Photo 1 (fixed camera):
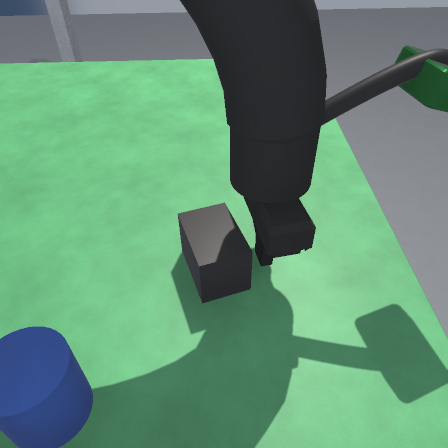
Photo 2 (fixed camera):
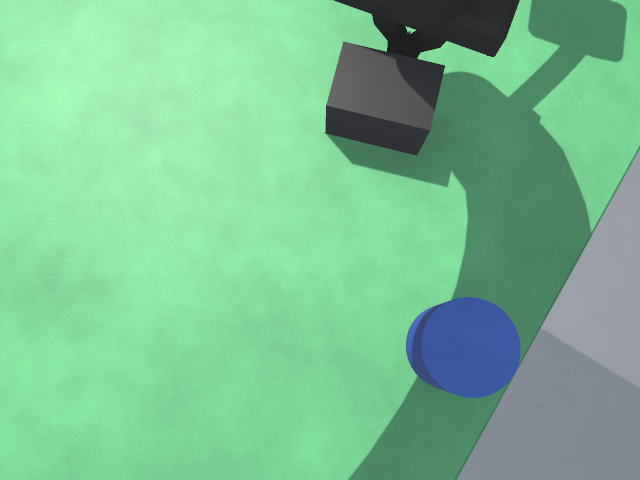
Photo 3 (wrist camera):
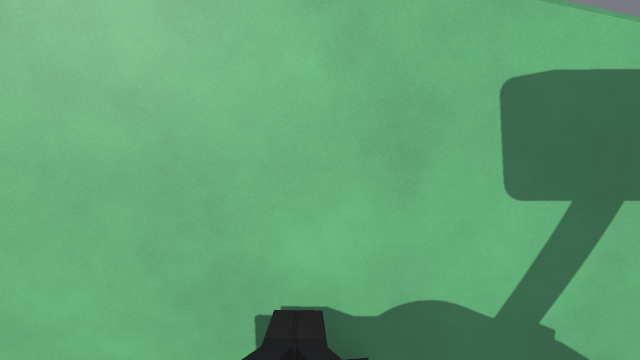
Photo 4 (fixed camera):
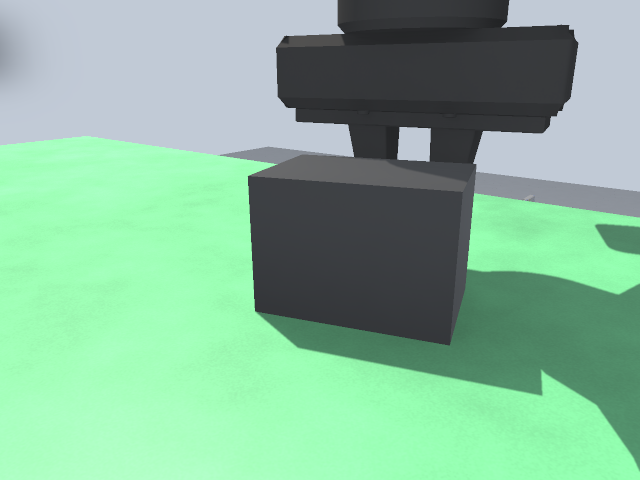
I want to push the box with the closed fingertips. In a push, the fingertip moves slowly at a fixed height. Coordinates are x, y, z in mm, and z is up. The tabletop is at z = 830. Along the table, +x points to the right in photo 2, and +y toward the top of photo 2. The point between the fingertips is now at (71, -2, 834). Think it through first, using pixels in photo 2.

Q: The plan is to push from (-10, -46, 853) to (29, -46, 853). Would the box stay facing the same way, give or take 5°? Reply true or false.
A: Center of mass: (381, 101)
Path: (286, 102) to (345, 102)
The line of the push goes through the center of mass.
That leaves almost no lever to turn it.
Answer: true
